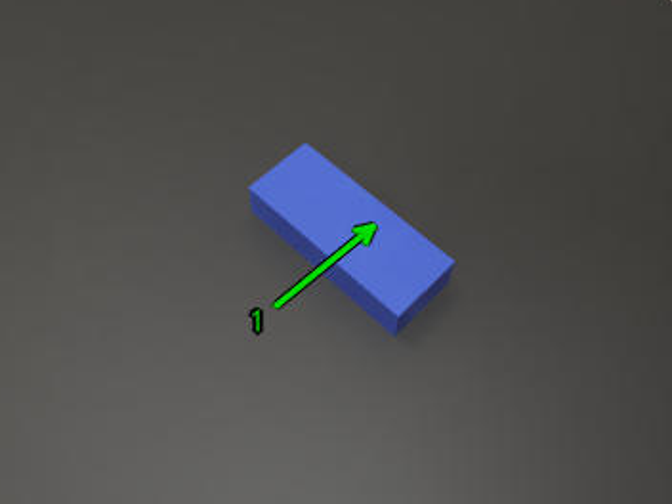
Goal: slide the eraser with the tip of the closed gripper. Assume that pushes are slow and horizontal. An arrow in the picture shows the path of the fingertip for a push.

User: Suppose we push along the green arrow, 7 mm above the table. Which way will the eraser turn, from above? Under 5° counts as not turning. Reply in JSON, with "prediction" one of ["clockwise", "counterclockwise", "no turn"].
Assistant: {"prediction": "counterclockwise"}
